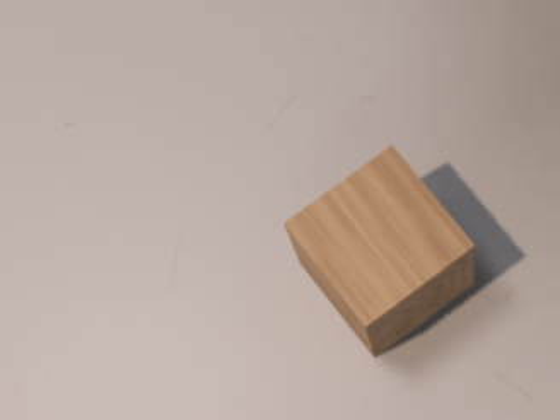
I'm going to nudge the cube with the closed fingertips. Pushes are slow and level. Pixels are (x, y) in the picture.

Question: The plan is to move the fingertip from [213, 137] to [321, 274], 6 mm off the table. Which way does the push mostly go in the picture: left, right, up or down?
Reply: down

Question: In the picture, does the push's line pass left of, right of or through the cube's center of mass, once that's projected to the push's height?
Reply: Left of it

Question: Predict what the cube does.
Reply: It slides, and turns counterclockwise by about 20° (seen from above).
